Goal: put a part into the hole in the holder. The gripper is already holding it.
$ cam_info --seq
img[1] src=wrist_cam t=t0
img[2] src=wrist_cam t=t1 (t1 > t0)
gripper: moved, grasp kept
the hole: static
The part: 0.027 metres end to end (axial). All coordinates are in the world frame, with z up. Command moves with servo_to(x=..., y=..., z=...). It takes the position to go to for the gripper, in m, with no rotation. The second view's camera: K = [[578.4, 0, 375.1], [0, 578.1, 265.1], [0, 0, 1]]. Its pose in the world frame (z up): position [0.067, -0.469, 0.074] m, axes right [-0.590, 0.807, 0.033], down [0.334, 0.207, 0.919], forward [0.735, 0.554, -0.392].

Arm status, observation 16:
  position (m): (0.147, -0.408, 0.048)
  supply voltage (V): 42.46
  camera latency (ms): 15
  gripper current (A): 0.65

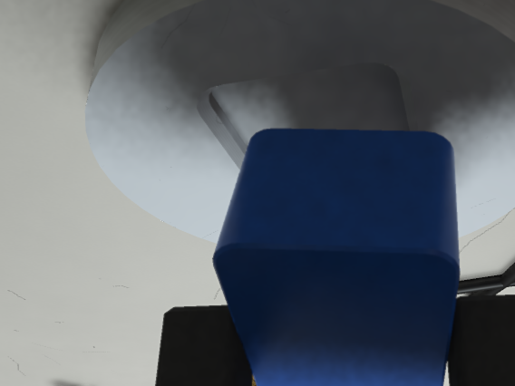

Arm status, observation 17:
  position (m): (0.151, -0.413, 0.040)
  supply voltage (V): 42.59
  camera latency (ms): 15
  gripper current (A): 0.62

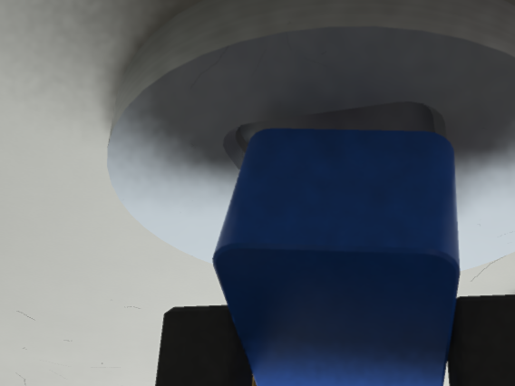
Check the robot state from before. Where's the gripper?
(0.151, -0.413, 0.040)

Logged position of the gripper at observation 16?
(0.147, -0.408, 0.048)

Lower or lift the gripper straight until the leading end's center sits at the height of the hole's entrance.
servo_to(x=0.151, y=-0.413, z=0.029)
